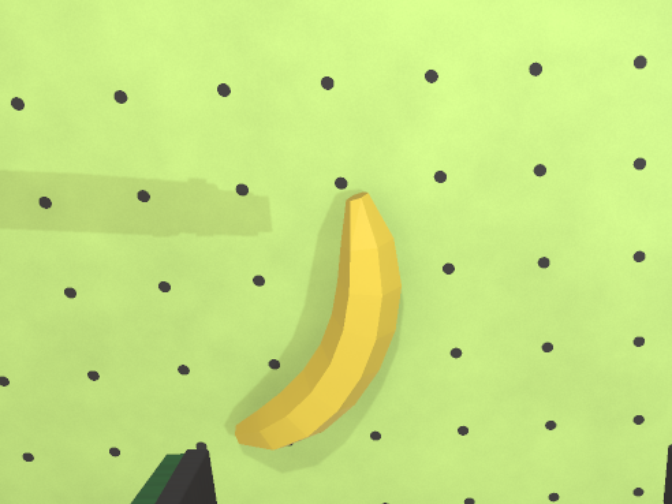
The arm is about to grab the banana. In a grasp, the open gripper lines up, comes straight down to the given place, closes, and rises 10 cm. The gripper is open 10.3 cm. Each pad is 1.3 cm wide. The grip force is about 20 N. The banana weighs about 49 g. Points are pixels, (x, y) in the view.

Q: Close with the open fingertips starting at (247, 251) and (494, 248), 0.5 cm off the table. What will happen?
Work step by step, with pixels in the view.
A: Way in: clear.
The fingers overlap it by 1.7 cm from their tips.
Width at the pads: 2.4 cm
Once gripped, the pads press on it about 5° from head-on.
Weight: about 49 g
Center of mass: (336, 349), 4.8 cm horizontally from the middle of where it's gripped
The pads can hold that.
Answer: It's held firmly, and lifts cleanly.
